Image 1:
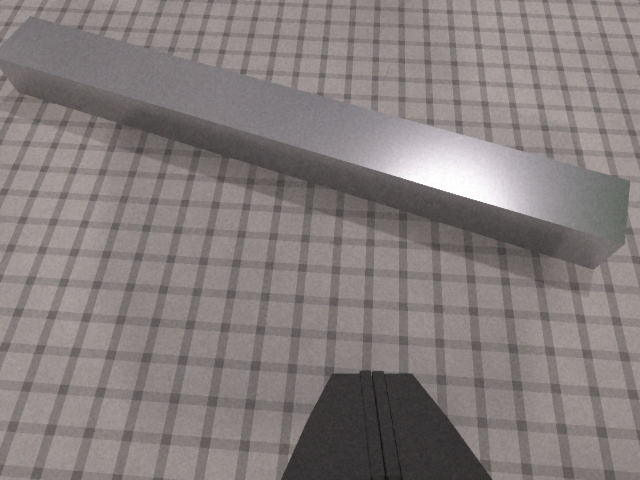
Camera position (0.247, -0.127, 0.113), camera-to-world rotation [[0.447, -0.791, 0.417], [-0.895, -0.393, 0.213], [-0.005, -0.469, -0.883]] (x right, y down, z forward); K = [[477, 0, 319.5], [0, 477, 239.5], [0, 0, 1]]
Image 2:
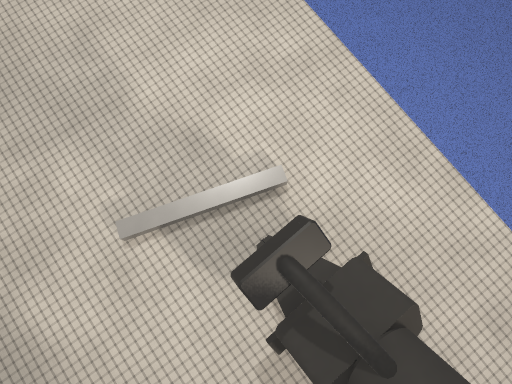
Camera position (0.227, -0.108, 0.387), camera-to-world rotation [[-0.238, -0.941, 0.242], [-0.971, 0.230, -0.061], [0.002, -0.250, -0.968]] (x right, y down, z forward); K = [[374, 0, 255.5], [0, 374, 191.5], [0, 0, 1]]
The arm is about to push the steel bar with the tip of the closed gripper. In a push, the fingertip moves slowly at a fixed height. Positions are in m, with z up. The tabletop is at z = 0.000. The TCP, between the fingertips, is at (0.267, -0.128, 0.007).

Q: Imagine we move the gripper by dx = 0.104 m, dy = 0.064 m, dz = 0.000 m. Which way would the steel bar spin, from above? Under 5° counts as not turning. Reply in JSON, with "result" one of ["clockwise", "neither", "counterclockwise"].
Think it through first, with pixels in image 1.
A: The push goes from (369, 400) to (320, 18).
In image 1, it goes mostly up.
The center of mass is at (285, 130).
The push's line passes right of the center of mass.
Pushing up, right of the center of mass, turns it counterclockwise.
Answer: {"result": "counterclockwise"}
